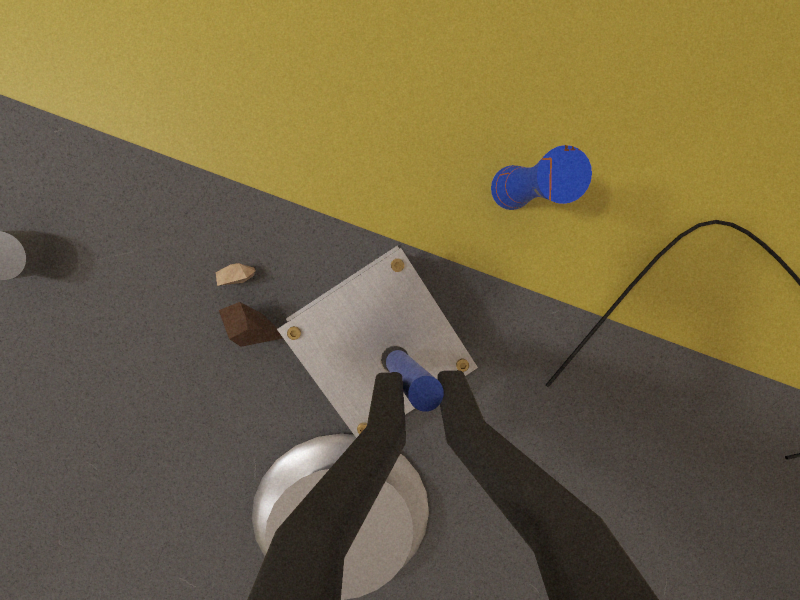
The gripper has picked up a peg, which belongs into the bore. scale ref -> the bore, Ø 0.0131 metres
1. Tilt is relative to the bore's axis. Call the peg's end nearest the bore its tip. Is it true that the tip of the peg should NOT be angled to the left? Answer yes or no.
yes

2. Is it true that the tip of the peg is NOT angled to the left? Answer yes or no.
no

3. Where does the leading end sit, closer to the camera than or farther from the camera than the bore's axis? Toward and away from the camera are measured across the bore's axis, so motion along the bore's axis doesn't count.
closer

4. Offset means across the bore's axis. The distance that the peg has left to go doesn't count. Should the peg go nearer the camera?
No

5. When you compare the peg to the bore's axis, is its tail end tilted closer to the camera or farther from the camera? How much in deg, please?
closer, 8.6°

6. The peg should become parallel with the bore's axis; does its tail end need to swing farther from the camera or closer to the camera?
farther
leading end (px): (397, 362)
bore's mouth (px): (395, 359)
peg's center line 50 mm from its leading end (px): (417, 384)
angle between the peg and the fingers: 24.7°
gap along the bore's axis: 11.5 mm
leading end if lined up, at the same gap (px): (397, 367)
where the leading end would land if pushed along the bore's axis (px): (395, 354)
